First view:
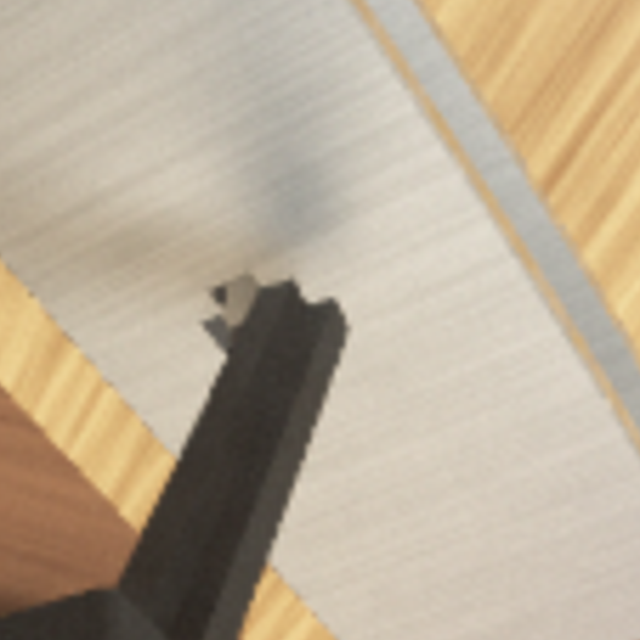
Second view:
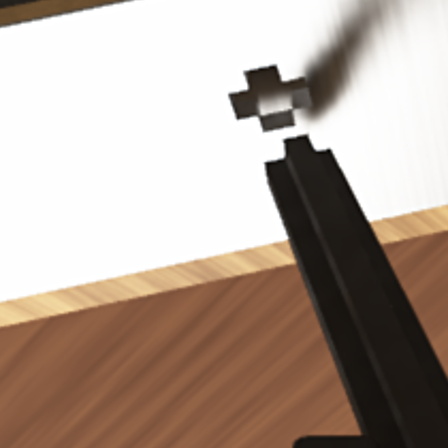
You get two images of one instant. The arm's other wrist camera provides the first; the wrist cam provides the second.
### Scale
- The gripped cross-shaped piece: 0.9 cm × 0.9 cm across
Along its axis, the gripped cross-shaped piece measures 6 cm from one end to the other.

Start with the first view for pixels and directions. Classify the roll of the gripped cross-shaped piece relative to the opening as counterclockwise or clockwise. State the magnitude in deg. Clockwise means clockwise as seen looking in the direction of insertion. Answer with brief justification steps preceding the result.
Across its leading end, its midline runs from (251, 338) to (343, 313)
Matched to the opening, that would run from (254, 343) to (339, 307)
So it's rolled about 8° clockwise
=> clockwise, 8°

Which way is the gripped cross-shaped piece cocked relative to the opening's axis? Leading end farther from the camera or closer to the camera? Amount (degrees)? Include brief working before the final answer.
Leading end at (296, 325)
30 mm back along its center line: (212, 527)
If it were straight, that would be at (273, 574)
The difference has a component of 34.4 px closer to the camera
At about 9.31 px/mm, that's 34.4 / 9.31 = 3.7 mm
Its rear end leans asin(3.7 / 30) = 7° that way, so its leading end points farther from the camera
=> farther, 7°

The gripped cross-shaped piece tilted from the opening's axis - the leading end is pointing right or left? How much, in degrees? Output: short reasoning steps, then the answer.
Leading end at (296, 325)
30 mm back along its center line: (212, 527)
If it were straight, that would be at (273, 574)
The difference has a component of 66.2 px left
At about 13.77 px/mm, that's 66.2 / 13.77 = 4.8 mm
Its rear end leans asin(4.8 / 30) = 9° that way, so its leading end points right
=> right, 9°

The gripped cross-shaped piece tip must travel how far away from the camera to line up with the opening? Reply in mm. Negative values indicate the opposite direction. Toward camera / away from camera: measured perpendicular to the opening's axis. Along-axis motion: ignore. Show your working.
The first view: leading end at (296, 325), opening at (258, 318)
The second view: leading end at (298, 165), opening at (269, 99)
Let g be the gap along the axis, d the offset away from the first view's camera, and s the offset to the right in the first view
s ≈ 3.6 mm
In the first view it looks 0.2 mm out along the axis: 0.61 g + 0.79 d - 0.02 s = 0.2
In the second view it looks 8.5 mm out along the axis: 0.56 g - 0.35 d + 0.76 s = 8.5
Solving: g = 7.1 mm, d = -5.1 mm
=> 5.1
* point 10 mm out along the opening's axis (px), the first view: (249, 386)
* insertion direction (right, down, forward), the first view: [0.14, -0.61, 0.78]
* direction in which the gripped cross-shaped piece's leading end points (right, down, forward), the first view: [0.29, -0.49, 0.82]
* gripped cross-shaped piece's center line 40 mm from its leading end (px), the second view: (392, 376)
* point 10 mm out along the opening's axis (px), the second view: (272, 144)
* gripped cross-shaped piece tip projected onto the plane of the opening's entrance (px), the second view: (296, 132)
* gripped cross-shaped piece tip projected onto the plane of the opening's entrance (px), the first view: (300, 278)
